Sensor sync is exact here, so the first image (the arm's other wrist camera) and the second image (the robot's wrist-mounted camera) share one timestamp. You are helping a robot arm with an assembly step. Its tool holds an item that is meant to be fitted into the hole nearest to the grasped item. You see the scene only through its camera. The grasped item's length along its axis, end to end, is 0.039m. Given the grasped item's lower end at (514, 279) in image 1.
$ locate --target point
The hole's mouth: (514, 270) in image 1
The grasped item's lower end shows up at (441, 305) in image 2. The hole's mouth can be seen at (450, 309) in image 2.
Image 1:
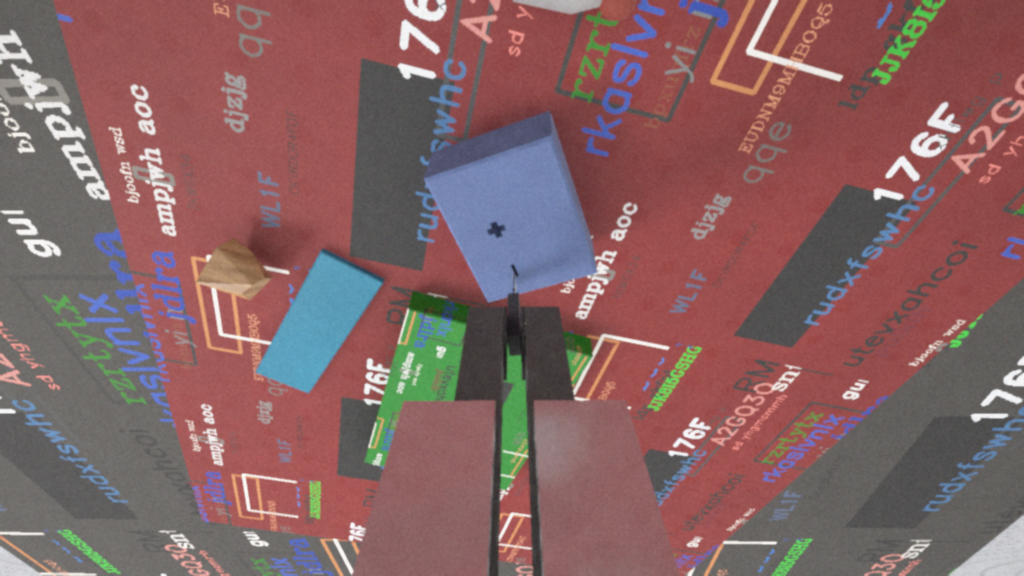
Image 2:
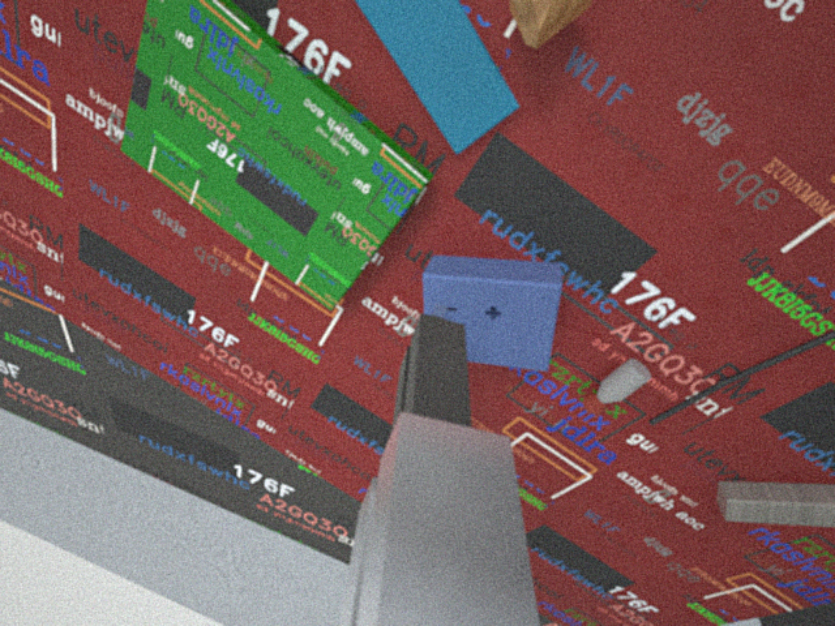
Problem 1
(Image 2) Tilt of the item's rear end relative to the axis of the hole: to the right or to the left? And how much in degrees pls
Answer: right, 3°
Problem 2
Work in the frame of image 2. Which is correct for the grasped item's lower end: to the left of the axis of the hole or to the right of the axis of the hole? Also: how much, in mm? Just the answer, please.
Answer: left, 4.3 mm
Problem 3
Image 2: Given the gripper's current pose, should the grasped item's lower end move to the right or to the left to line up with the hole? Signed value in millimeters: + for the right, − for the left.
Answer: 4.3
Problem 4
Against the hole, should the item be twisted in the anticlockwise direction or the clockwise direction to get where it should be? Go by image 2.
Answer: anticlockwise
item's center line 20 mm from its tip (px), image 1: (514, 311)
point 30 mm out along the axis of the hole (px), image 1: (513, 322)
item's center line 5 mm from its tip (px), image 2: (439, 311)
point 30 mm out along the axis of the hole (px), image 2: (435, 346)
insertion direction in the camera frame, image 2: [0.26, -0.51, 0.82]
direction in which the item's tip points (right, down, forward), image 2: [0.22, -0.54, 0.81]
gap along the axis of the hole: 0.3 mm
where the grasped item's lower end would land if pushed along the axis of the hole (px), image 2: (441, 305)
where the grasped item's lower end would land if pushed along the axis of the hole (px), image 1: (514, 279)
